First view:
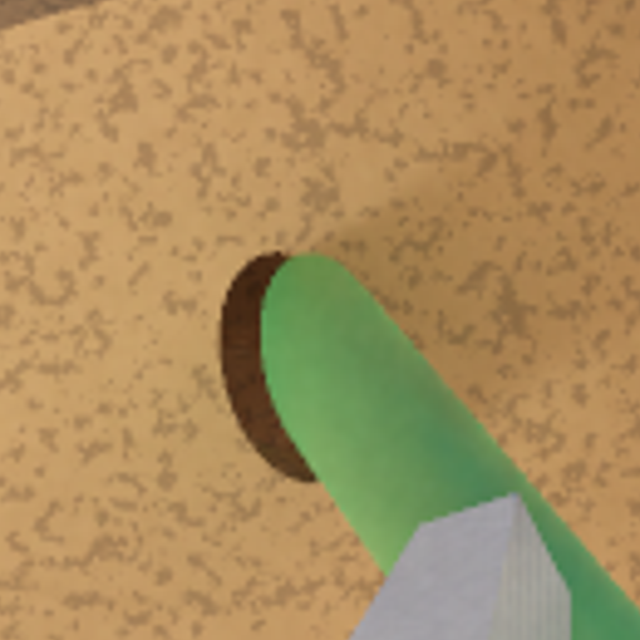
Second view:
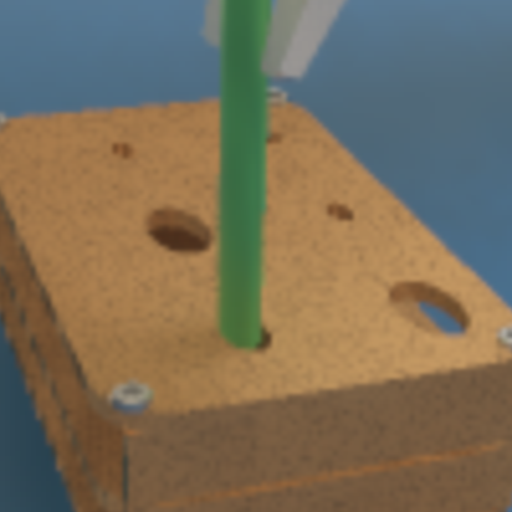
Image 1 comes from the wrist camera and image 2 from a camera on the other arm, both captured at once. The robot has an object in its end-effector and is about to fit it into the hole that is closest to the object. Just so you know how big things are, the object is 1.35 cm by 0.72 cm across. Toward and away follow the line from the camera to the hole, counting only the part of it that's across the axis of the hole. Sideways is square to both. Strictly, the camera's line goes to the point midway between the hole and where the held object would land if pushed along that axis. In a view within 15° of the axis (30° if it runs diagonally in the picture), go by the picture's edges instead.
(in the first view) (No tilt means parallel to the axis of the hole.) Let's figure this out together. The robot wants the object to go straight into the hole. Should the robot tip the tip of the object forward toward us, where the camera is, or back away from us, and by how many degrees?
Forward toward us, 5.3 degrees.
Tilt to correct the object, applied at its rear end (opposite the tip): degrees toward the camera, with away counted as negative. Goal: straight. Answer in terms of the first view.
-5.3°
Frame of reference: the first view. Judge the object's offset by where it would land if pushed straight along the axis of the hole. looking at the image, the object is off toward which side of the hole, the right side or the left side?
the right side
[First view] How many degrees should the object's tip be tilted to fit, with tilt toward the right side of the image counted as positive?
2.8°
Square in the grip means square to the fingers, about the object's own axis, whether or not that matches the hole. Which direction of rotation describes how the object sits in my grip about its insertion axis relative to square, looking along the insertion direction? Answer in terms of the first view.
Clockwise
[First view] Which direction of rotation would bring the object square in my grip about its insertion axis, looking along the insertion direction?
Counterclockwise
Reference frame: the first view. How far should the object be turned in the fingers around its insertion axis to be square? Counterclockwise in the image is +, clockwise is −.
11.2°
